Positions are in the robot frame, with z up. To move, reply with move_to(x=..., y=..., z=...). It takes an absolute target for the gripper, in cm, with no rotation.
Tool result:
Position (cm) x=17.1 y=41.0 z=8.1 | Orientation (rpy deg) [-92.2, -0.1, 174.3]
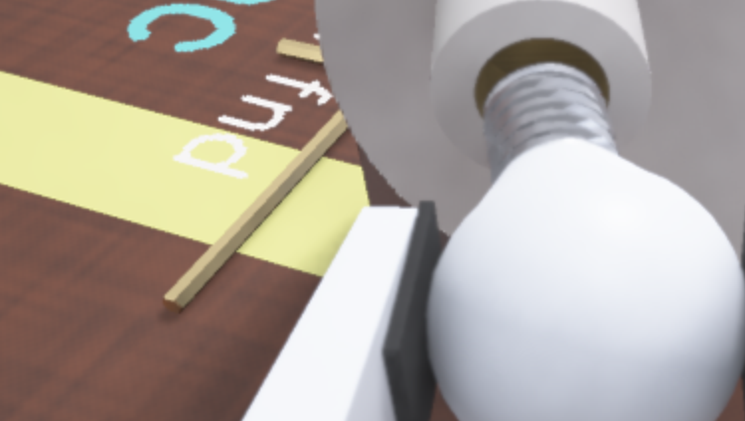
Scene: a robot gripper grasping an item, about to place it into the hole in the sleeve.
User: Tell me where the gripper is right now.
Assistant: x=17.1 y=41.0 z=8.1
